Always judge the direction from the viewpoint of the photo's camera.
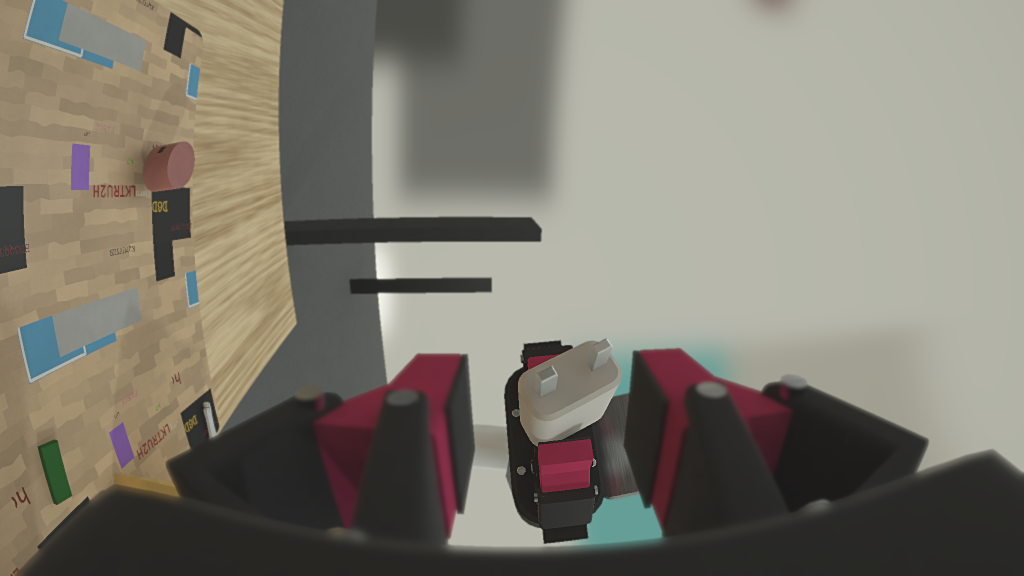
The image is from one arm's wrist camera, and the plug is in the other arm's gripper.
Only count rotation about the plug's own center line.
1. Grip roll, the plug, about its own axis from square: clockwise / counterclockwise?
counterclockwise
